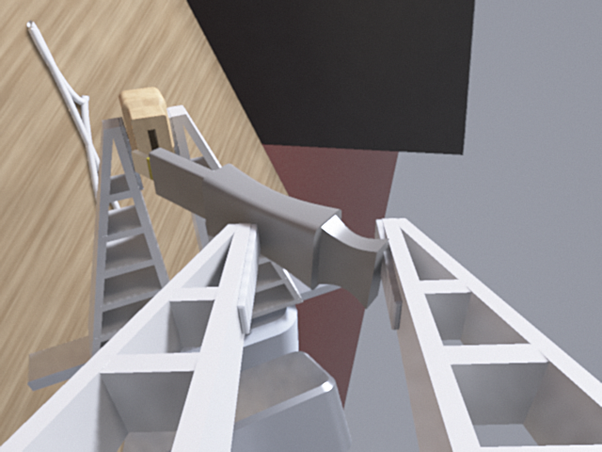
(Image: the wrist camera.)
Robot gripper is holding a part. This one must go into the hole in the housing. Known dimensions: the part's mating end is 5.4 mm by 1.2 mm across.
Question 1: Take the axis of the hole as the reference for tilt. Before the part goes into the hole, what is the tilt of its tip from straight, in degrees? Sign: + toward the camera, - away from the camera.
+10°
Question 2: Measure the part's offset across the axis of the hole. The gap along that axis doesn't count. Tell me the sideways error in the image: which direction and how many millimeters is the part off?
Left, 6 mm
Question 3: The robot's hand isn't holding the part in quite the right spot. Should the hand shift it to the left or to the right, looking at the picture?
It should shift it to the right.
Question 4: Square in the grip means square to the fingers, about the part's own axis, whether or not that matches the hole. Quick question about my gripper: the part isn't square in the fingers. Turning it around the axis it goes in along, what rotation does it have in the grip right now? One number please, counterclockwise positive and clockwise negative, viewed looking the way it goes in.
-9°
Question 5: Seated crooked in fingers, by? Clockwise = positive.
+9°
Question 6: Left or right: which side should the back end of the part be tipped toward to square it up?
Left
